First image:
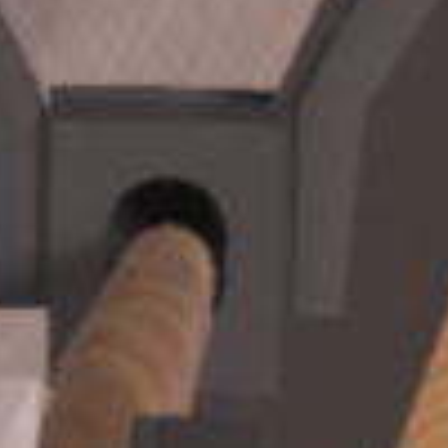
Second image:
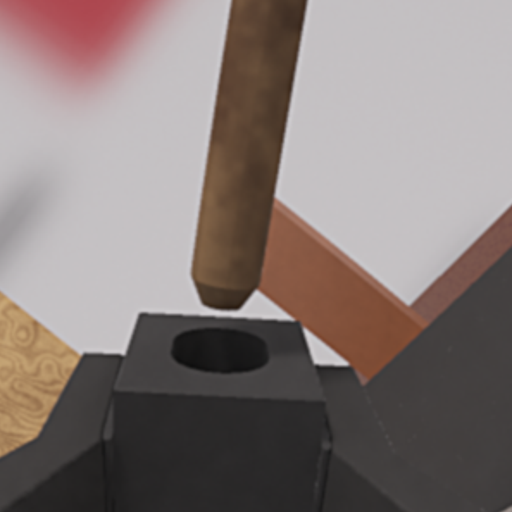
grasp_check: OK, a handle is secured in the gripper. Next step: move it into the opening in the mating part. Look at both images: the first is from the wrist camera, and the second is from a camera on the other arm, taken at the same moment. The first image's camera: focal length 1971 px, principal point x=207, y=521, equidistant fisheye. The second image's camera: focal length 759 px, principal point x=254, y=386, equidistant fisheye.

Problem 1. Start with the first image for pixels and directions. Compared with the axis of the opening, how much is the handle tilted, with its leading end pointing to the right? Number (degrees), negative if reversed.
5

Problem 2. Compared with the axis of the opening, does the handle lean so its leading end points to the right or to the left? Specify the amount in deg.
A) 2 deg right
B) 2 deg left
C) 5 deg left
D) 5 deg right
D

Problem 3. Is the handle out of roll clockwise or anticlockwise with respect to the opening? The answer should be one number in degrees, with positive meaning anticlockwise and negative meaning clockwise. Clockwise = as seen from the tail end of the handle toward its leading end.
-1

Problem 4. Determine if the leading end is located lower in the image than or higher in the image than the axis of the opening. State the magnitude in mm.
2 mm lower

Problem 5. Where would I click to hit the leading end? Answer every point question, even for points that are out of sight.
x=168, y=287

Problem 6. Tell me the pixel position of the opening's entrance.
x=166, y=257

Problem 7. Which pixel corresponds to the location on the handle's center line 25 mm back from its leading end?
x=152, y=327

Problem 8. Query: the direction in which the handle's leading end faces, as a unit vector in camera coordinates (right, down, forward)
[0.04, -0.27, 0.96]

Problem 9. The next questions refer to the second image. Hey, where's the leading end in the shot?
x=221, y=301

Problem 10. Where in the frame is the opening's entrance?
x=220, y=348

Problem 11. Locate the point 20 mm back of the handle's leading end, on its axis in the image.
x=242, y=160

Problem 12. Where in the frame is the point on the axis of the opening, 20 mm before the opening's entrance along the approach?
x=229, y=206

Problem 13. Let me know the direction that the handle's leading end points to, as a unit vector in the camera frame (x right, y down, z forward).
[-0.16, 0.91, 0.39]

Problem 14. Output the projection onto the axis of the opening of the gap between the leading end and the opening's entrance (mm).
6

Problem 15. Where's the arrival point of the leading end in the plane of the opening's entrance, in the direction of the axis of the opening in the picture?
x=218, y=343

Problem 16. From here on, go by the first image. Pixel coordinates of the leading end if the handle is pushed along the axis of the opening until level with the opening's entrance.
x=167, y=279
